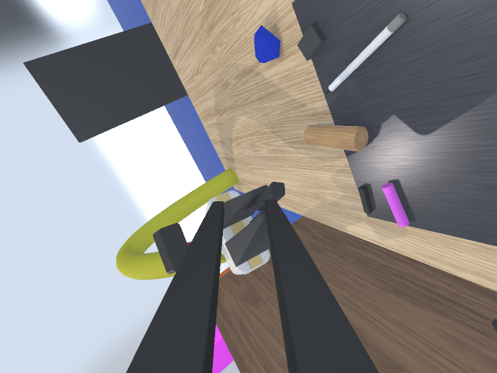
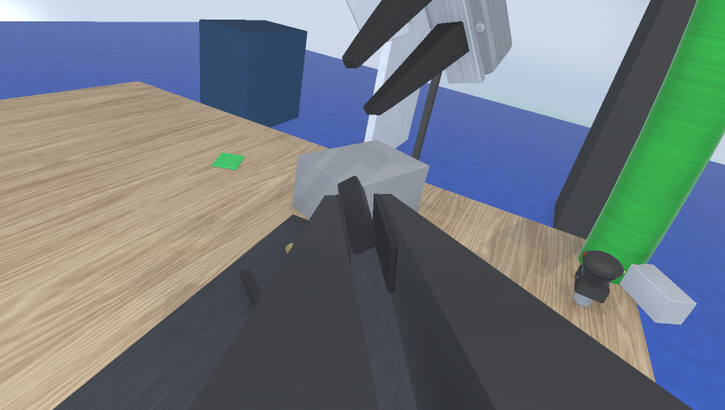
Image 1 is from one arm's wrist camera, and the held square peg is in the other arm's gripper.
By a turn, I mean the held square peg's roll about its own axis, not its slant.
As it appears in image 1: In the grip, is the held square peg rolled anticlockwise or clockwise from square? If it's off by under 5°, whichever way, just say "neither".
Clockwise
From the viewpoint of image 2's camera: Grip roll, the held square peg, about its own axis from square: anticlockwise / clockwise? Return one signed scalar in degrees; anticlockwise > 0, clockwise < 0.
28
